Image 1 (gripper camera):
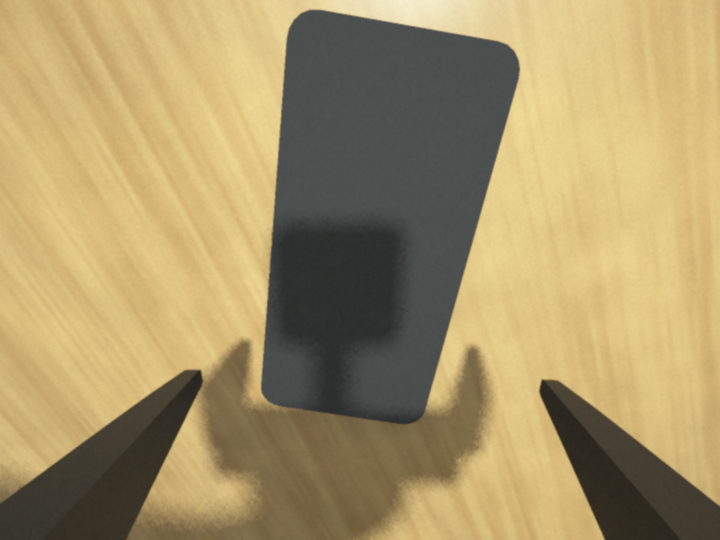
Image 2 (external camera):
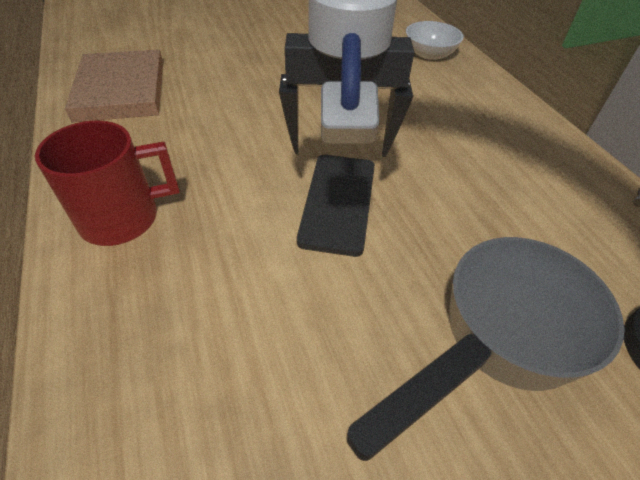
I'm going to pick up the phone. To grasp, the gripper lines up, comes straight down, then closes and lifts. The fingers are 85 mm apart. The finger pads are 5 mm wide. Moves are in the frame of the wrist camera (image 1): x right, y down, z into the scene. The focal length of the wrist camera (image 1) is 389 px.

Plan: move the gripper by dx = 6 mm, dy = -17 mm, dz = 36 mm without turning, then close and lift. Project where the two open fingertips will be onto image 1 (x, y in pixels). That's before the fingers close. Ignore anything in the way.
(260, 298) and (507, 304)

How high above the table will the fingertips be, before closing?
15 mm

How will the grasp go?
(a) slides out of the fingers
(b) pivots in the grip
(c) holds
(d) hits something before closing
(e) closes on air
e
